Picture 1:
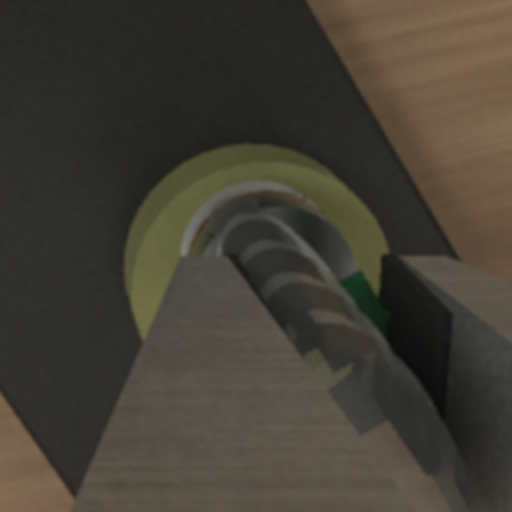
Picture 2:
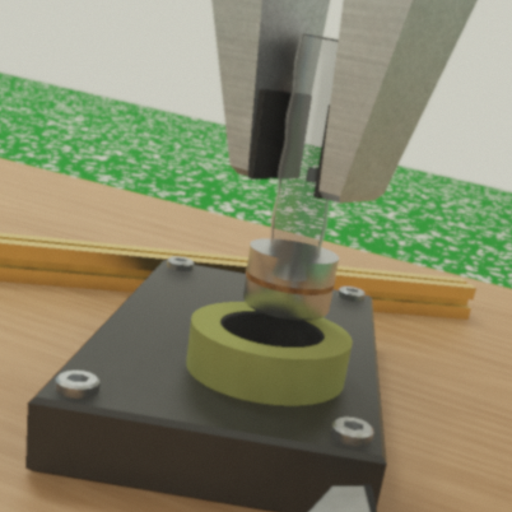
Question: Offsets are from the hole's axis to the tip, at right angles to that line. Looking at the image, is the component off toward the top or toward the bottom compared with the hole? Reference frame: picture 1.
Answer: It's off toward the top of the image.
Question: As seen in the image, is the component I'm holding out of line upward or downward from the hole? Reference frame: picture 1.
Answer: upward
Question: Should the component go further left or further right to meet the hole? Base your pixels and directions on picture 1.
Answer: right
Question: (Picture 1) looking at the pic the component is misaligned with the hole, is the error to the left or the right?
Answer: to the left
